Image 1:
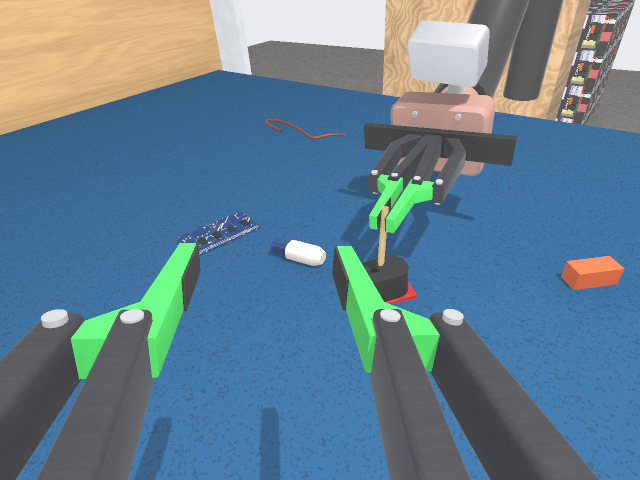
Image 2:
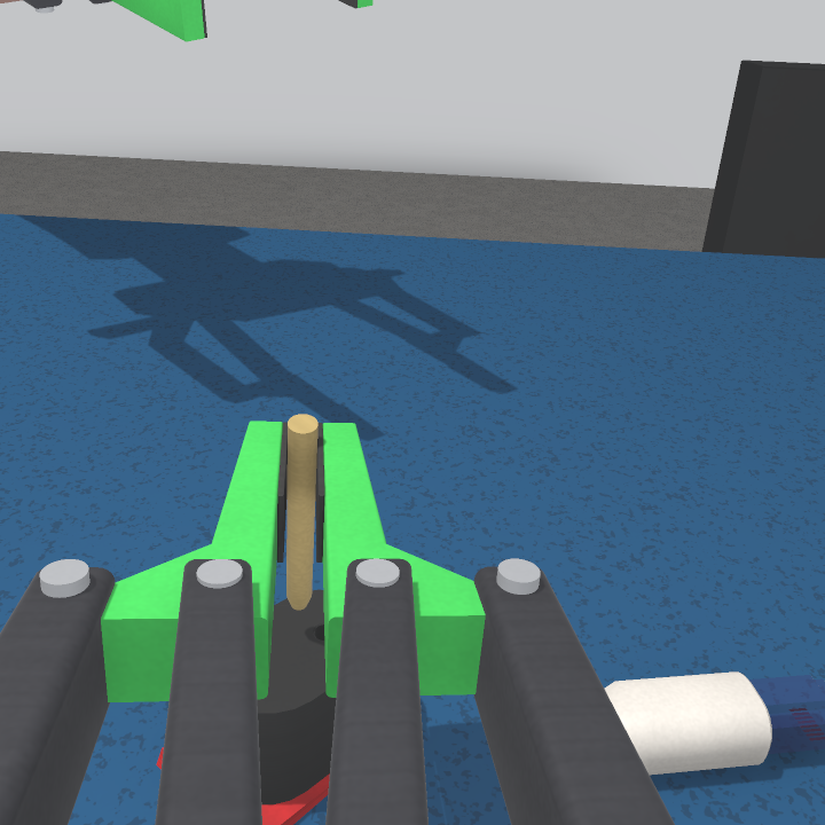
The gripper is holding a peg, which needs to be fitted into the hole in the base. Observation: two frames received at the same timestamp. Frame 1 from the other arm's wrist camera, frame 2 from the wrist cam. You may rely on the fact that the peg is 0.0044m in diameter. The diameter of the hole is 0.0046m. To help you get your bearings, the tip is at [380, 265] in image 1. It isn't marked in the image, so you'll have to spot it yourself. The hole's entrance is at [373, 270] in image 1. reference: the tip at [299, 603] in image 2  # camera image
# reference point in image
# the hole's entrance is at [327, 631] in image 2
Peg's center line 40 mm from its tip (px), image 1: [385, 209]
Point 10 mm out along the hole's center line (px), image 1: [373, 259]
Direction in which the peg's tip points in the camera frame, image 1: [-0.01, 0.91, 0.42]
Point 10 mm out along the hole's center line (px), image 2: [329, 585]
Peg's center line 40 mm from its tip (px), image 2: [302, 429]
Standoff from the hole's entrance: 6.4 mm
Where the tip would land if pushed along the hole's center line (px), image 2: [297, 632]
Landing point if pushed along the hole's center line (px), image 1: [381, 272]

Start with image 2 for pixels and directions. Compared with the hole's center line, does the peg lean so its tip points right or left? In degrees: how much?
0 deg

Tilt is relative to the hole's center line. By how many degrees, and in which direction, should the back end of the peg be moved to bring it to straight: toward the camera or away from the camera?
15°, away from the camera

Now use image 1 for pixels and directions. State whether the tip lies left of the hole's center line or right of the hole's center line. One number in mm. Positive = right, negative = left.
4.8

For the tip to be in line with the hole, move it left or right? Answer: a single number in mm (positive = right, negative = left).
-4.8
